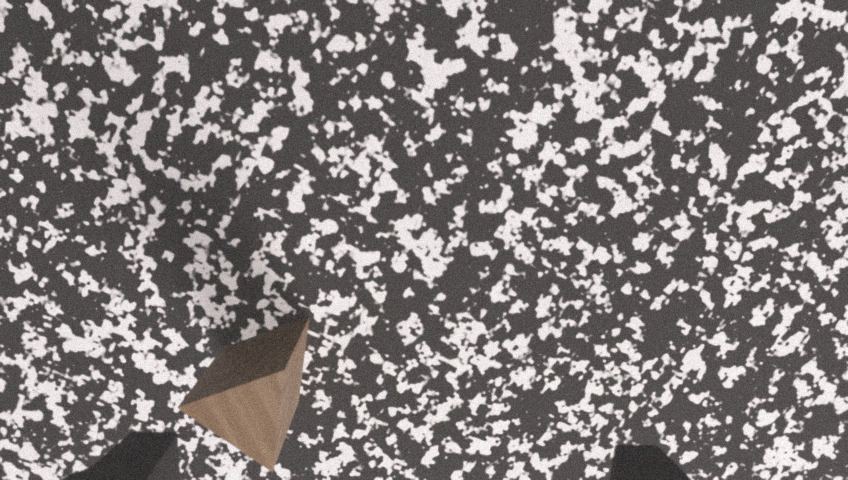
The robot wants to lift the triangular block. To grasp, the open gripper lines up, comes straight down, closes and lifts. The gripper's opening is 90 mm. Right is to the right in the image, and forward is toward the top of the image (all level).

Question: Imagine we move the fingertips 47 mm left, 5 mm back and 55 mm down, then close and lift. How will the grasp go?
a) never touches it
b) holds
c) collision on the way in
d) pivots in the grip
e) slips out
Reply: b

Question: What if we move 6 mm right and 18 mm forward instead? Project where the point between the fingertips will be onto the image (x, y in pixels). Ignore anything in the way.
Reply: (428, 384)

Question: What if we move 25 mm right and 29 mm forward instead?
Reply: (525, 332)

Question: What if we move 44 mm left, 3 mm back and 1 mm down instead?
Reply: (189, 475)
